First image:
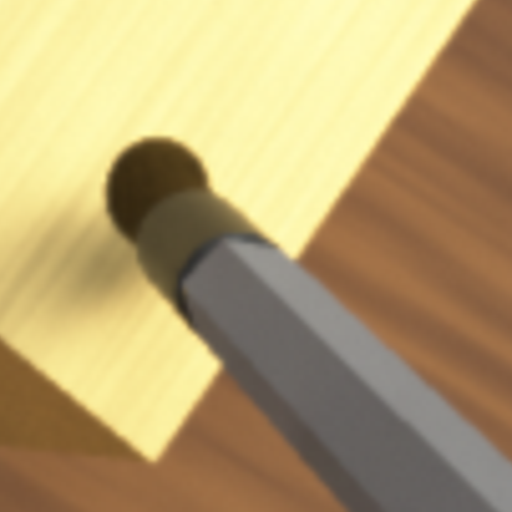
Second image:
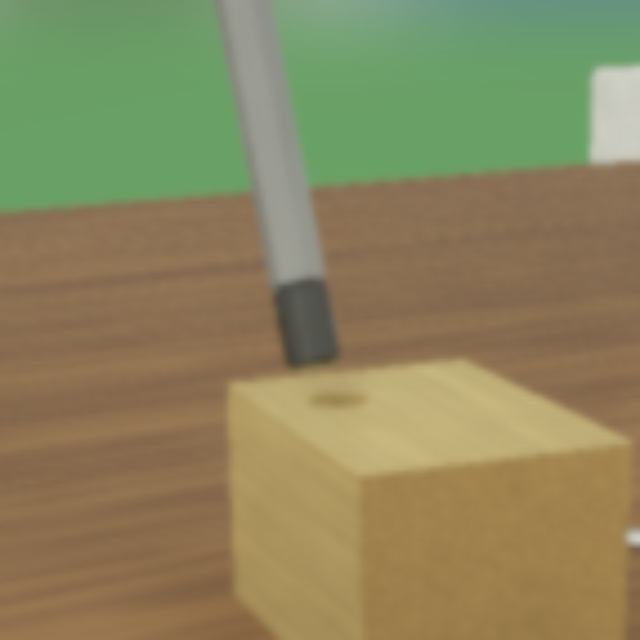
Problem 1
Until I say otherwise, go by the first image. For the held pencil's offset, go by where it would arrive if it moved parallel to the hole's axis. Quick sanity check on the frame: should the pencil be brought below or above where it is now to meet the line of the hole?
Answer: Above
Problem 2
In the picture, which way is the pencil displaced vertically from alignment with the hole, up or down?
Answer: Down
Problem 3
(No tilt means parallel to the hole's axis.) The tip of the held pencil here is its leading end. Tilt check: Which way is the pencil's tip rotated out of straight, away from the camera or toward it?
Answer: The tip is rotated 13° away from the camera.
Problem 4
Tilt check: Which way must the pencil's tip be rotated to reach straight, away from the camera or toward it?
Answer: The tip must be rotated 13° toward the camera.
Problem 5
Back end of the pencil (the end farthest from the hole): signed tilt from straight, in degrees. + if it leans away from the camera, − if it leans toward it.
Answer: -13°
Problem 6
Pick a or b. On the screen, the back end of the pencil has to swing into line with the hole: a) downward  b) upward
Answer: b
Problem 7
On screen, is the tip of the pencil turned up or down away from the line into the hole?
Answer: up
